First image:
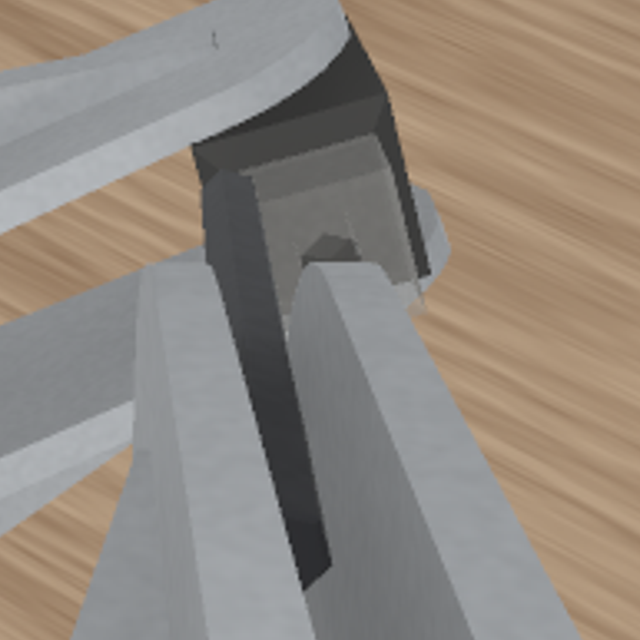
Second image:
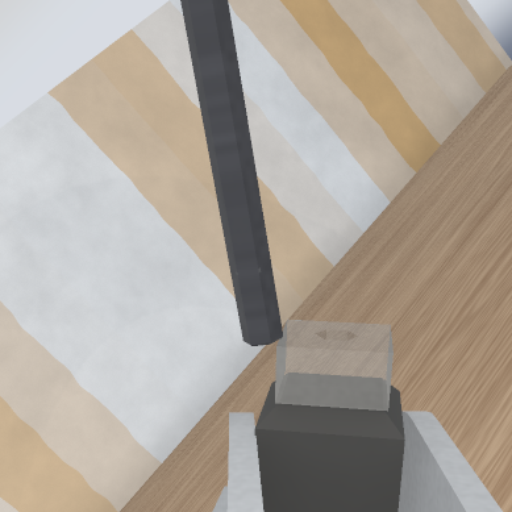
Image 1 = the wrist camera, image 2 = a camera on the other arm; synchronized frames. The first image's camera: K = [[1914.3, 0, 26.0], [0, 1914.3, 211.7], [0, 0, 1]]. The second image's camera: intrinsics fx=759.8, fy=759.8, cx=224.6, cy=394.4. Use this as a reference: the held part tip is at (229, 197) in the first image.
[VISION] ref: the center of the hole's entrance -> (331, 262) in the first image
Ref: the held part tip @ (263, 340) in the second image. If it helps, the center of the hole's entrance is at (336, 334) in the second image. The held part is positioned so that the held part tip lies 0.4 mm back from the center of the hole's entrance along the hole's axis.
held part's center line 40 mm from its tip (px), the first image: (267, 458)
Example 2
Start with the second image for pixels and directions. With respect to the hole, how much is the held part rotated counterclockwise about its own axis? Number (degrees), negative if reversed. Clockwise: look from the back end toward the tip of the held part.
-1
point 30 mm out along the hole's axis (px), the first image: (442, 559)
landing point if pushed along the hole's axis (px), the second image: (263, 345)
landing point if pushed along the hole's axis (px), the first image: (228, 194)
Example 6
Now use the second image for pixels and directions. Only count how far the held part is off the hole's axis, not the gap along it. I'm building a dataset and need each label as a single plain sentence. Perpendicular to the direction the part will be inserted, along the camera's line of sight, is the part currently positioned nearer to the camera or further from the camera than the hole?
It is positioned nearer to the camera.
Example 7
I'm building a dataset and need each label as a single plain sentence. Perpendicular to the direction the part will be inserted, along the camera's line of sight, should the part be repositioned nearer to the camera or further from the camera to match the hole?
It should be repositioned further from the camera.
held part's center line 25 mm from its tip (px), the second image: (207, 20)
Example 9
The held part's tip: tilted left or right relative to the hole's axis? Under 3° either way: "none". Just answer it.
right
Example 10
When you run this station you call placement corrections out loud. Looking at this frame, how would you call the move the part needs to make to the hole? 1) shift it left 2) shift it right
2
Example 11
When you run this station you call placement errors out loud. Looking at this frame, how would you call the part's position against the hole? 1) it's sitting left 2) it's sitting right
1
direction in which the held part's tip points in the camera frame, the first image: [0.07, -0.25, 0.97]
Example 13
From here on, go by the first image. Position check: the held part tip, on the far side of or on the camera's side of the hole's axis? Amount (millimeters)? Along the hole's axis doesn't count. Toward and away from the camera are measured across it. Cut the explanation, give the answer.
camera's side, 6.2 mm
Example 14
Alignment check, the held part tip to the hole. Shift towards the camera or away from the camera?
away
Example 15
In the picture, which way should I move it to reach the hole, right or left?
right
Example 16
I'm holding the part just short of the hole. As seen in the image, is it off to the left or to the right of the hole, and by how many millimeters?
To the left, 4.4 mm
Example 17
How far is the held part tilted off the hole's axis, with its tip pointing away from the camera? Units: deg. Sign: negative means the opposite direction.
11
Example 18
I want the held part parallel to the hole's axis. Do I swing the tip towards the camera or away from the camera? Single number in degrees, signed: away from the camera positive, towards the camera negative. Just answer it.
-11
